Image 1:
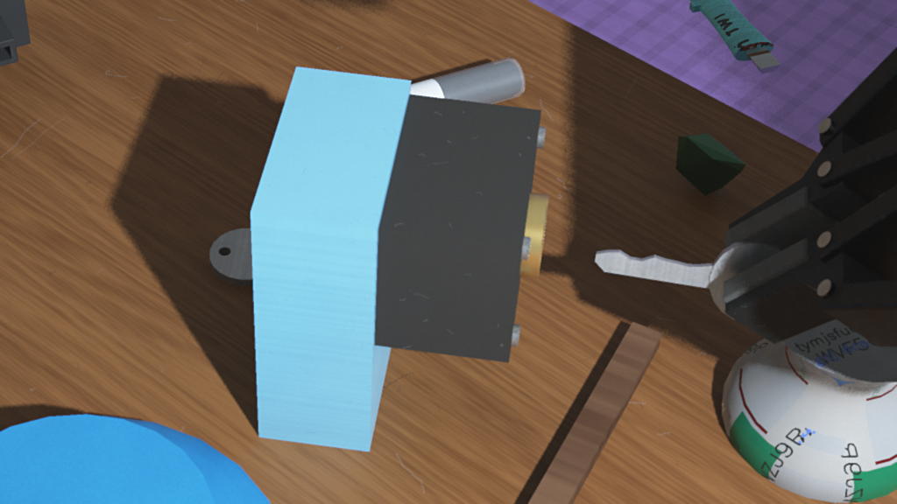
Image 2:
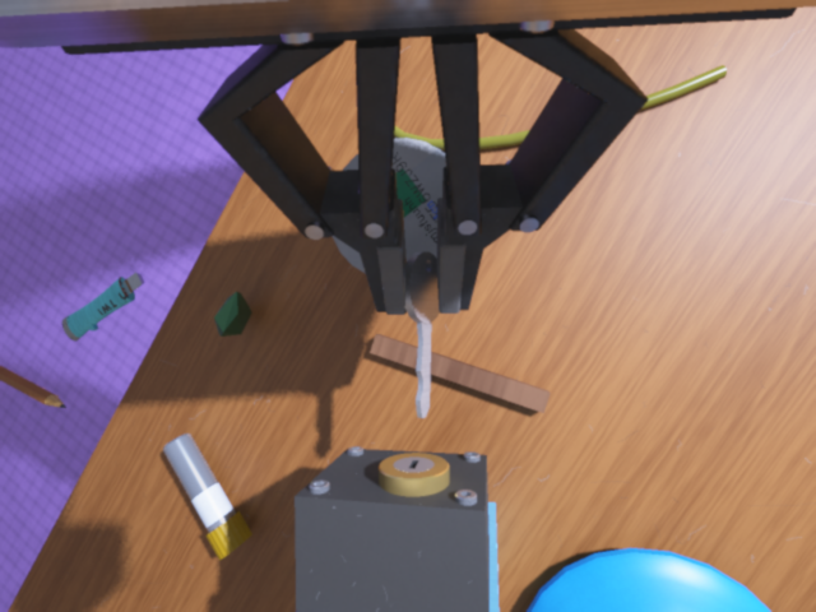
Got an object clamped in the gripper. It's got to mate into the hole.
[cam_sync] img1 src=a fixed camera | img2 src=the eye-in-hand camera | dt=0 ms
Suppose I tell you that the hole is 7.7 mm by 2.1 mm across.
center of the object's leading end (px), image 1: [595, 256]
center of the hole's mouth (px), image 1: [543, 236]
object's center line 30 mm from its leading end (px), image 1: [704, 273]
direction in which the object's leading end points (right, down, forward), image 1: [-0.98, -0.16, 0.09]
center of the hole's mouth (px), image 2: [413, 464]
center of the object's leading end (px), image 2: [421, 417]
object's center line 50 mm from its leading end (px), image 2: [424, 268]
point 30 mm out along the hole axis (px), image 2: [411, 372]
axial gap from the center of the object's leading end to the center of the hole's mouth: 14.8 mm
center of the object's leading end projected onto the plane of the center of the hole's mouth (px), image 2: [422, 461]
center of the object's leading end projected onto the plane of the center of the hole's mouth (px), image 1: [542, 249]

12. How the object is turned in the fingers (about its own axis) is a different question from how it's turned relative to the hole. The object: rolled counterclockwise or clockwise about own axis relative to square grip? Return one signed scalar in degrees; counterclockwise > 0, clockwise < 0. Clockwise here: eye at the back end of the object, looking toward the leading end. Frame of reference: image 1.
-29

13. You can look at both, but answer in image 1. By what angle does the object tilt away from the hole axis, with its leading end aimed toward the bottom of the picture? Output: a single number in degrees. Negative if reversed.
-2

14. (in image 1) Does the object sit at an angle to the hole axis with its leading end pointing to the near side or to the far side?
far side

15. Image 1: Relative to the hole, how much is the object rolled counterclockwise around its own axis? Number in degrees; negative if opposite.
-20

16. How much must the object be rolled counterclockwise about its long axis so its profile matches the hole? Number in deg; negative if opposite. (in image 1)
20

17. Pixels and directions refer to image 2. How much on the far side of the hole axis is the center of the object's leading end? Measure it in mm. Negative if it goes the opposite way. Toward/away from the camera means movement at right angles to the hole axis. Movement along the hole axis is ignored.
2.2

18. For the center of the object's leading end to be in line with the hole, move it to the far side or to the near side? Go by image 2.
near side

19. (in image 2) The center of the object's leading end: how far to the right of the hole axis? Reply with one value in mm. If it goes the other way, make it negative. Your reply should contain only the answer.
3.0

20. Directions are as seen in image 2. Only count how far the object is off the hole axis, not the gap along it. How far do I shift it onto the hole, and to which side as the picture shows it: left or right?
3.0 mm to the left
